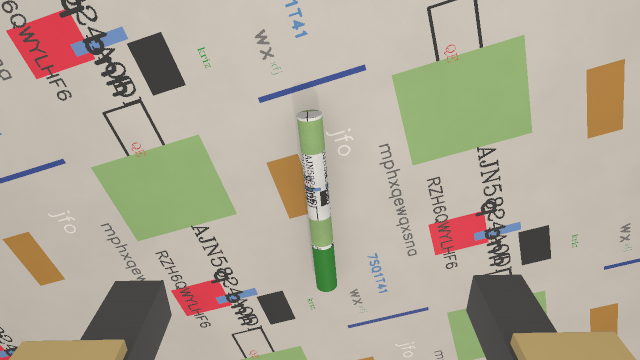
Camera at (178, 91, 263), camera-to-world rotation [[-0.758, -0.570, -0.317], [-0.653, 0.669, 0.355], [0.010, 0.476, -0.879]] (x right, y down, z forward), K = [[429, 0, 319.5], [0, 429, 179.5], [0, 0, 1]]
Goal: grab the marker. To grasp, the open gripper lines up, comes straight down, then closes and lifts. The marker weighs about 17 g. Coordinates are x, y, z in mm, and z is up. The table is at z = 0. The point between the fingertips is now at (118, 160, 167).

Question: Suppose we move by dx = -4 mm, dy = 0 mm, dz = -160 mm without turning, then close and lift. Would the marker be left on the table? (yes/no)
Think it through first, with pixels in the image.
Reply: Open fingertips: (250, 116) and (392, 114)
Their height above the table: 7 mm
Way in: clear.
The fingers overlap it by 9 mm from their tips.
Width at the pads: 15 mm
Once gripped, the pads press on it head-on.
Weight: about 17 g
Center of mass: (319, 209), 68 mm horizontally from the middle of where it's gripped
The pads can hold that.
Answer: no
